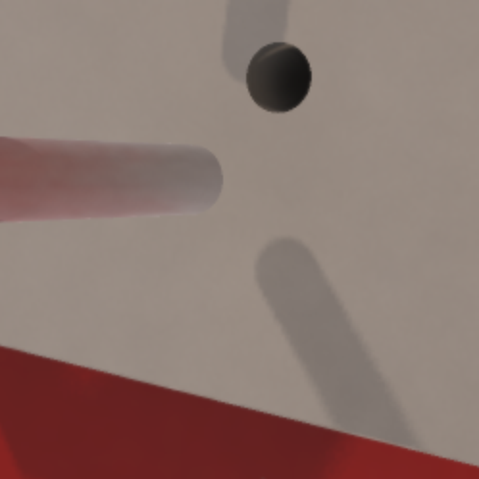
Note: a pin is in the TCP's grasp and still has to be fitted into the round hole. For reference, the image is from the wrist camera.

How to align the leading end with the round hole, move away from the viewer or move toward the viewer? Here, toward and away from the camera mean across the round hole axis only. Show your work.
Leading end at (191, 179), round hole at (278, 77)
Gap along the axis ≈ 10.4 mm
Pushed straight in, it lands at (235, 179)
Its miss has a component of 36.7 px away from the viewer
Scale that way ≈ 8.77 px/mm
Offset = 36.7 / 8.77 = 4.2 mm
=> Toward
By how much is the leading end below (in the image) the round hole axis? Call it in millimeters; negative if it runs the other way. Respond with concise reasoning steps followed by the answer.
Leading end at (191, 179), round hole at (278, 77)
Gap along the axis ≈ 10.4 mm
Pushed straight in, it lands at (235, 179)
Its miss has a component of 104.7 px toward the bottom of the picture
Scale that way ≈ 9.6 px/mm
Offset = 104.7 / 9.6 = 10.9 mm
=> +10.9
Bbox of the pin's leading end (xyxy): [160, 144, 222, 214]
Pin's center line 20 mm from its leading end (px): (91, 179)
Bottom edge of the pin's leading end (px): (189, 214)
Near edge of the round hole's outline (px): (311, 79)
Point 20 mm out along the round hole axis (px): (193, 65)
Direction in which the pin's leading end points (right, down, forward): [0.43, 0.00, 0.90]
